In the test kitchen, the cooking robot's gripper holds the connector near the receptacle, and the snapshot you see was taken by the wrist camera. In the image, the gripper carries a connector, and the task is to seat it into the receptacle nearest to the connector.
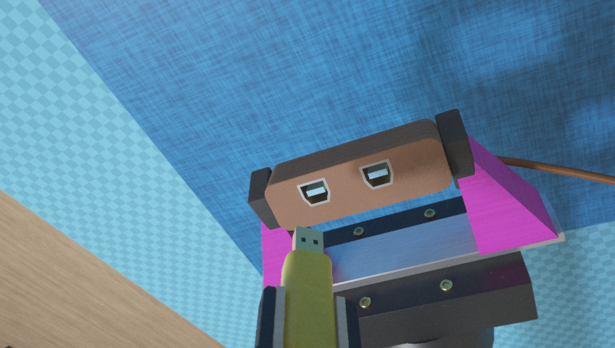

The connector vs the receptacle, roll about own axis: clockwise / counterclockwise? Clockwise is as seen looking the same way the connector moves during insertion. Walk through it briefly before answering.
Across its tip, its midline runs from (293, 234) to (319, 239)
Matched to the receptacle, that would run from (293, 240) to (319, 233)
So it's rolled about 37° clockwise
So: Clockwise
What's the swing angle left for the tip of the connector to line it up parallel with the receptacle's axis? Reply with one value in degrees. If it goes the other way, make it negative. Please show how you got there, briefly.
Tip at (306, 237)
30 mm back along its center line: (306, 318)
If it were straight, that would be at (291, 311)
The difference has a component of 15.7 px right
At about 4.11 px/mm, that's 15.7 / 4.11 = 3.8 mm
Its back end leans asin(3.8 / 30) = 7° that way, so its tip points left
So: -7
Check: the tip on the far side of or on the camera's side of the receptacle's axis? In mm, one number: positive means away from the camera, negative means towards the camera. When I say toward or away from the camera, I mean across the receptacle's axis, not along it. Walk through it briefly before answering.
Tip at (306, 237), receptacle at (315, 192)
Gap along the axis ≈ 28.6 mm
Pushed straight in, it lands at (316, 187)
Its miss has a component of 5.6 px towards the camera
Scale that way ≈ 2.46 px/mm
Offset = 5.6 / 2.46 = 2.3 mm
So: -2.3
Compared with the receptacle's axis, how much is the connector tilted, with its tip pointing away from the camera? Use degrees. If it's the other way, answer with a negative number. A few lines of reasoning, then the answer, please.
Tip at (306, 237)
30 mm back along its center line: (306, 318)
If it were straight, that would be at (291, 311)
The difference has a component of 5.4 px away from the camera
At about 2.97 px/mm, that's 5.4 / 2.97 = 1.8 mm
Its back end leans asin(1.8 / 30) = 3° that way, so its tip points towards the camera
So: -3
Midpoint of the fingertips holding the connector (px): (307, 299)
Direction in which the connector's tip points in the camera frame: [0.00, -0.56, 0.83]
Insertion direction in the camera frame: [0.12, -0.49, 0.87]
